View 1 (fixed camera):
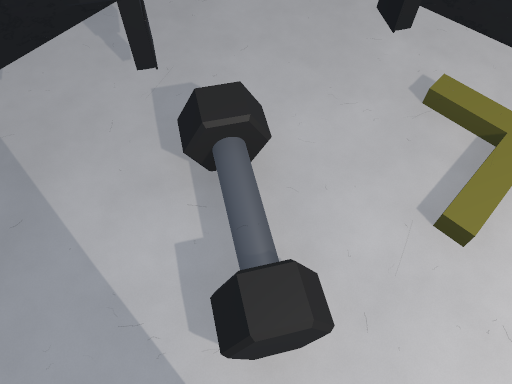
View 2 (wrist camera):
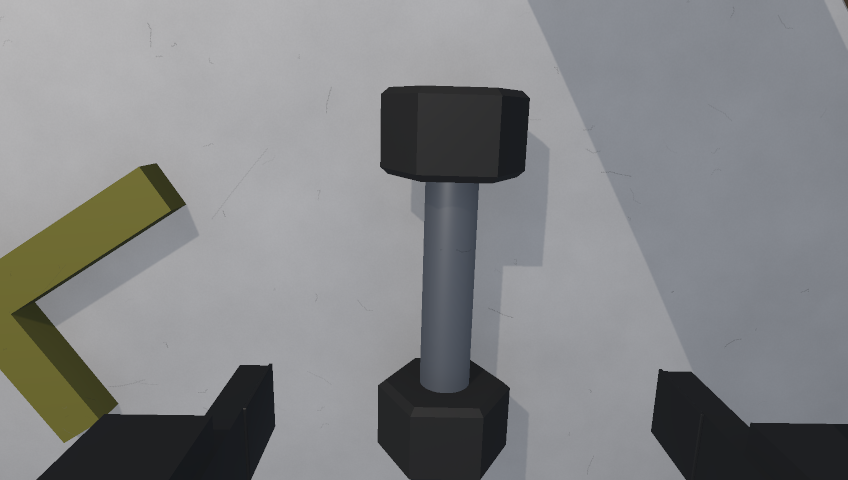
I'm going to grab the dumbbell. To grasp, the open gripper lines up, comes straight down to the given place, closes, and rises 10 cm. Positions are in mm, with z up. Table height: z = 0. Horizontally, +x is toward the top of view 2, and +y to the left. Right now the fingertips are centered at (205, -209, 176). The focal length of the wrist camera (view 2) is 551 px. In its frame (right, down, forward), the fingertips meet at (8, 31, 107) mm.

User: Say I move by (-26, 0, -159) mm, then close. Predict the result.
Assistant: It's held firmly, and lifts cleanly.

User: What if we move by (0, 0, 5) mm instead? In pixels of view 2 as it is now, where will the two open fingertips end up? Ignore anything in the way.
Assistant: (267, 407) and (664, 413)

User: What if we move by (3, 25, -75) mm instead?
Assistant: (255, 271) and (482, 275)

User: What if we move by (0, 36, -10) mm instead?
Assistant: (112, 372) and (464, 377)
